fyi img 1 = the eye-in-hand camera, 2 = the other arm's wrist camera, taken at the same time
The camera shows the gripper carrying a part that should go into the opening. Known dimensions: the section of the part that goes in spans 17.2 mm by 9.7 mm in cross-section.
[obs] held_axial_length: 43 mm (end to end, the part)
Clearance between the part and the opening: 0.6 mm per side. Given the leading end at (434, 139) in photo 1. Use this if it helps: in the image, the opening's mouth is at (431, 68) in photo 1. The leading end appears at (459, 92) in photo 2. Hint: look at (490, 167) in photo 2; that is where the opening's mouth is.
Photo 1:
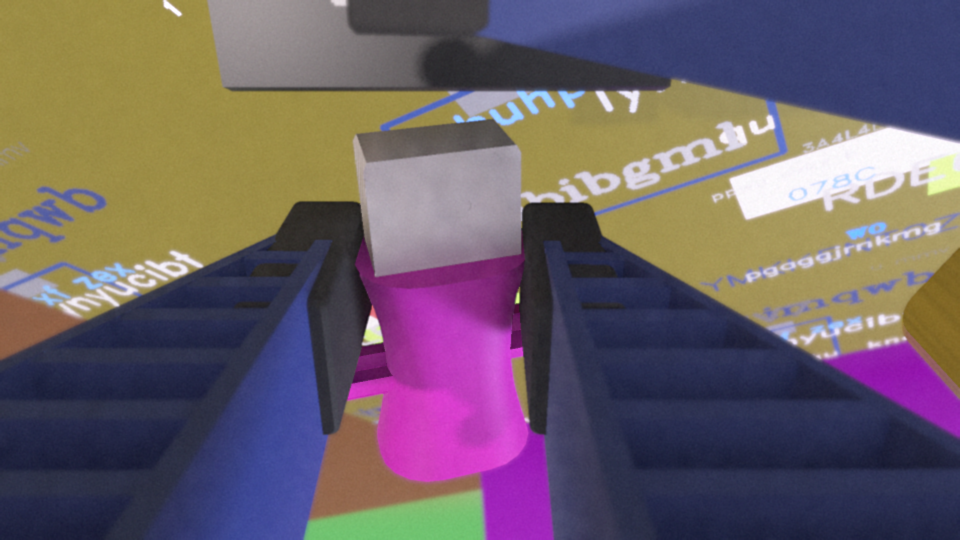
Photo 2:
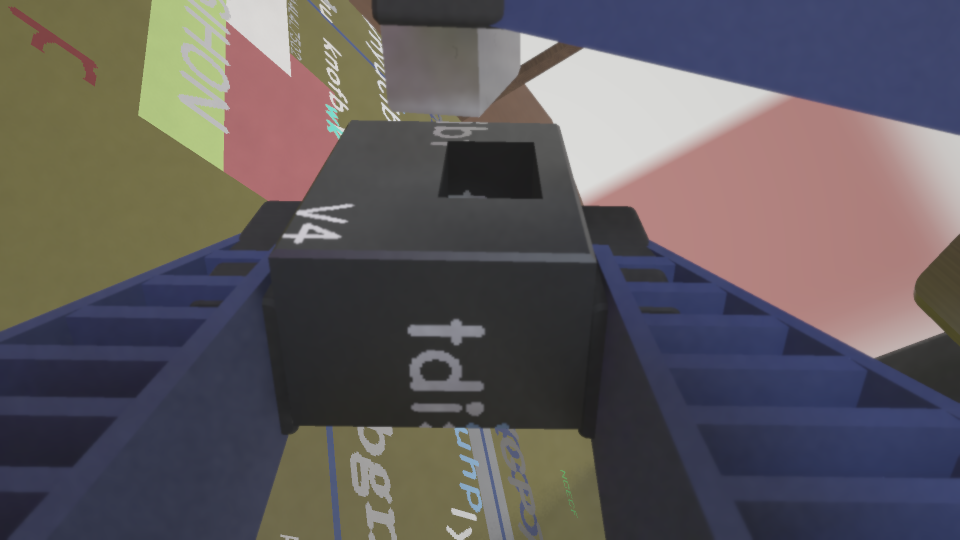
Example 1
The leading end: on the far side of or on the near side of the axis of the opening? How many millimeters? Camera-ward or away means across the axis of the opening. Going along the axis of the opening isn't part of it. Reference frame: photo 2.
Far side, 0.3 mm

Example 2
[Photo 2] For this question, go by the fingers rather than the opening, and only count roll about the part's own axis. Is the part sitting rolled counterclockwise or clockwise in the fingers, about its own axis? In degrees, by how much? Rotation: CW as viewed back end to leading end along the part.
Clockwise, 15°

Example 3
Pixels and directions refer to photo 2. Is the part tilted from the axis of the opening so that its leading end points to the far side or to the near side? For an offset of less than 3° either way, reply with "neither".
neither

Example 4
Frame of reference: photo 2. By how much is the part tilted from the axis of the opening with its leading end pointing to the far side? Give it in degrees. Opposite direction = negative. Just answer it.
1

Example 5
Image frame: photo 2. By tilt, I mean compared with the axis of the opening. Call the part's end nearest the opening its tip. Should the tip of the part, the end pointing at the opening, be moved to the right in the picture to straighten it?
No

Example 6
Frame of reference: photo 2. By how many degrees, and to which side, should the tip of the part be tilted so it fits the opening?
2° to the left

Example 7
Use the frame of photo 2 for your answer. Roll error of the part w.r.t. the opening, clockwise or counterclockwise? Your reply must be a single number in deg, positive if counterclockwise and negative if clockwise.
-15
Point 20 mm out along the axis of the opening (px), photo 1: (438, 244)
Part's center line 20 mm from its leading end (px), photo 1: (443, 290)
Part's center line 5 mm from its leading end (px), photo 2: (457, 45)
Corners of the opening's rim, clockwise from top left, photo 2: (447, 140), (534, 142), (543, 199), (437, 197)
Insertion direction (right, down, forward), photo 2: [-0.02, 0.88, 0.47]
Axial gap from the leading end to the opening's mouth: 8.6 mm
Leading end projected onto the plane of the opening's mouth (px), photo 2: (459, 165)
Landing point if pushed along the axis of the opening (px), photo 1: (431, 60)
